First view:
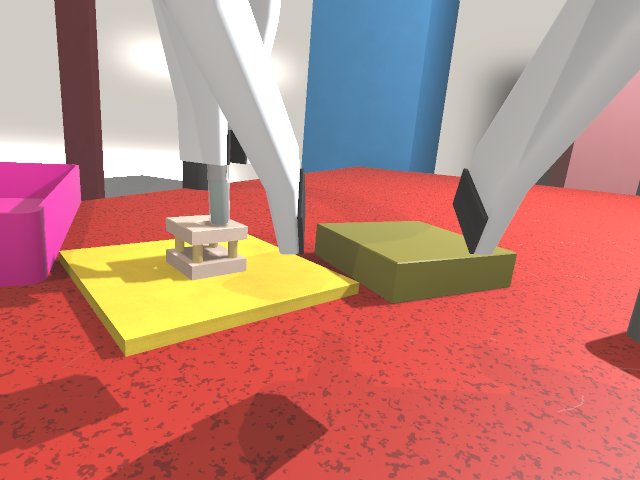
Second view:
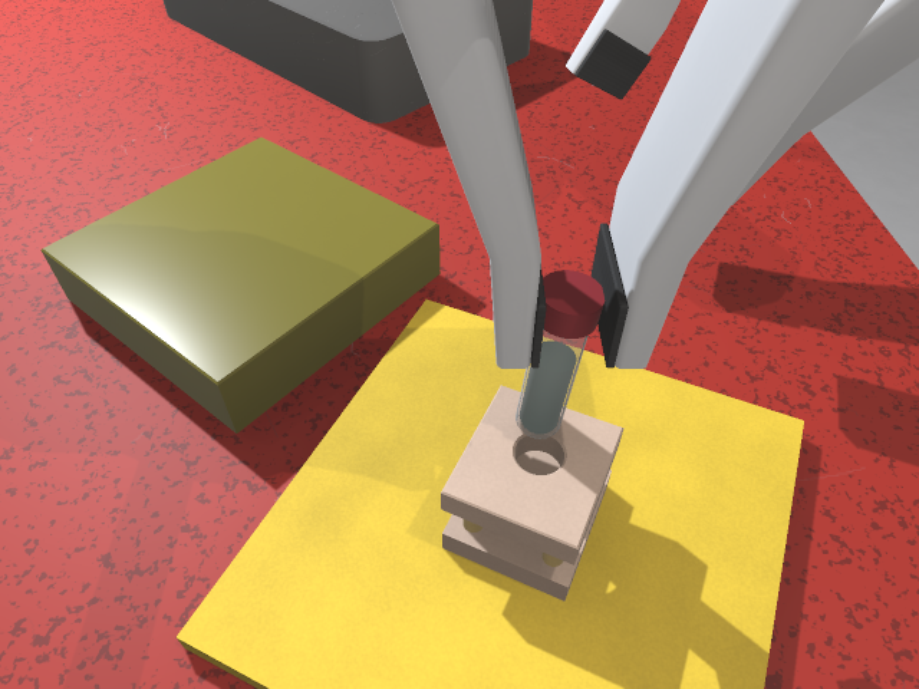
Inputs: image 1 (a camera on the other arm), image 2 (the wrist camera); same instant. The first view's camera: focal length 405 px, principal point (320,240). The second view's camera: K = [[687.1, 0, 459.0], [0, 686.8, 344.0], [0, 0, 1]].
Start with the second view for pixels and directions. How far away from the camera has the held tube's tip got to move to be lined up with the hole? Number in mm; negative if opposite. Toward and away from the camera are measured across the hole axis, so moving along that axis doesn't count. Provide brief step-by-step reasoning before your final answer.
The second view: leading end at (537,422), hole at (539,452)
The first view: leading end at (220,223), hole at (207,222)
Let g be the gap along the axis, d the offset away from the second view's camera, and s the offset to the right in the second view
s ≈ -1.4 mm
In the second view it looks 6.8 mm out along the axis: 0.58 g + 0.82 d + 0.01 s = 6.8
In the first view it looks -0.6 mm out along the axis: 0.98 g - 0.17 d - 0.14 s = -0.6
Solving: g = 0.6 mm, d = 7.9 mm
So: -7.9

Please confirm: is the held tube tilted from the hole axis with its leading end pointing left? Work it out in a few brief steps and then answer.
Leading end at (537,422)
30 mm back along its center line: (561,331)
If it were straight, that would be at (549,330)
The difference has a component of 11.9 px right
At about 5.06 px/mm, that's 11.9 / 5.06 = 2.4 mm
Its upper end leans asin(2.4 / 30) = 5° that way, so its leading end points left
So: Yes
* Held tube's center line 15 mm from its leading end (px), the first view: (219,195)
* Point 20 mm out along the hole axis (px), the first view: (208,184)
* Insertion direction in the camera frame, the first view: [-0.08, 0.97, 0.25]
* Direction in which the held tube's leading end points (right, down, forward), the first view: [-0.04, 0.95, 0.31]
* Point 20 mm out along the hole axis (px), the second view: (547,395)
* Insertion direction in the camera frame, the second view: [0.00, 0.69, 0.72]
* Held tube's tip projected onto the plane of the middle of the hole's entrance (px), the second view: (537,423)
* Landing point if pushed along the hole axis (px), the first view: (220,224)
